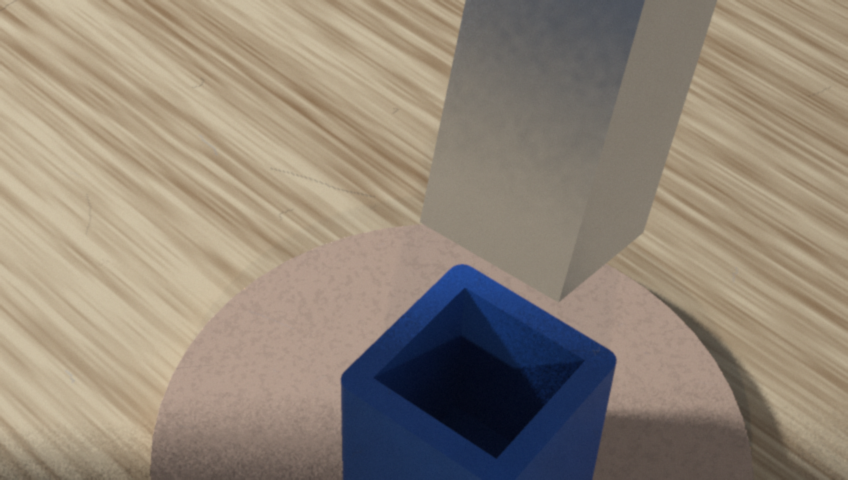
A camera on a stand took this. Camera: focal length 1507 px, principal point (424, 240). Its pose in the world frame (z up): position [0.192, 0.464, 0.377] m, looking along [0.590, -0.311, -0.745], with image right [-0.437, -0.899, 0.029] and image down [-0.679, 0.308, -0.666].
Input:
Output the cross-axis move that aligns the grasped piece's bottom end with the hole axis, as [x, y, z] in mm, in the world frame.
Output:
[0.0, 9.3, 0.0]
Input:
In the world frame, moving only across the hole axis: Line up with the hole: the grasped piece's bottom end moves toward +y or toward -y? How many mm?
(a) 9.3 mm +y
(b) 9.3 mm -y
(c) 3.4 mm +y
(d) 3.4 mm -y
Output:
a
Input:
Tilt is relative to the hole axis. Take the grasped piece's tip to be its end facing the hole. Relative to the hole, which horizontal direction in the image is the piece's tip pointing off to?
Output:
Left
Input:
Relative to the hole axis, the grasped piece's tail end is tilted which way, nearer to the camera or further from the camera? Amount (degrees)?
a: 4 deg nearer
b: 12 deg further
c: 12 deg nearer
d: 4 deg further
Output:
b
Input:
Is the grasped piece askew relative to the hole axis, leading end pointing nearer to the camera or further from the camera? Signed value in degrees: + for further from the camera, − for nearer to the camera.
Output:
-12
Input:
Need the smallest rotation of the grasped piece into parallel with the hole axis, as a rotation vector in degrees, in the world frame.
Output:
[-12, -7, 0]
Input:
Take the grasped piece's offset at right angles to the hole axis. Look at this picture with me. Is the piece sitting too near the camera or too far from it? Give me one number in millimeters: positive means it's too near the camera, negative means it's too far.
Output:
-5.0 mm
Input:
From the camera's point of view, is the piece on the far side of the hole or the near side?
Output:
The far side
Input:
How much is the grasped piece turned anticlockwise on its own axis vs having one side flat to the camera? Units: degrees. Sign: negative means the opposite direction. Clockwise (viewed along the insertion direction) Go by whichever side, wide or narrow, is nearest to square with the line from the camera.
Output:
-25
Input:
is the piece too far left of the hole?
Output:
no
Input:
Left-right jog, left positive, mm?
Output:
7.8 mm
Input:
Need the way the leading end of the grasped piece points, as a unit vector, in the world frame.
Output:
[-0.11, 0.21, -0.97]
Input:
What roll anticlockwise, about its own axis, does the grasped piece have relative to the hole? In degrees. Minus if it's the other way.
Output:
0
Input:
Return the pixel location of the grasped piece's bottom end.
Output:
(533, 227)
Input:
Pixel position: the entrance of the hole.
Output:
(479, 369)
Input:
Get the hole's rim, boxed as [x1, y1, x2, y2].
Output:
[373, 287, 585, 459]
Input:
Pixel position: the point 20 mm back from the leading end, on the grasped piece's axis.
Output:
(555, 144)
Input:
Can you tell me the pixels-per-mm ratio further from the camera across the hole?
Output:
3.7
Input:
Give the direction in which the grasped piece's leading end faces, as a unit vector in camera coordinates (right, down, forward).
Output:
[-0.17, 0.79, 0.59]
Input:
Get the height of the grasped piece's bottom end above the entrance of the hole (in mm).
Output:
41.7
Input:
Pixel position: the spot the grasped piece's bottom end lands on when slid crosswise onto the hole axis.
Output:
(491, 241)
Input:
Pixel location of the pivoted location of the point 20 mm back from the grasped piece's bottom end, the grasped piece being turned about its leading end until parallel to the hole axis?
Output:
(542, 156)
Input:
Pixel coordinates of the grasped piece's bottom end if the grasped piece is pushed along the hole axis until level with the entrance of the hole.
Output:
(517, 355)
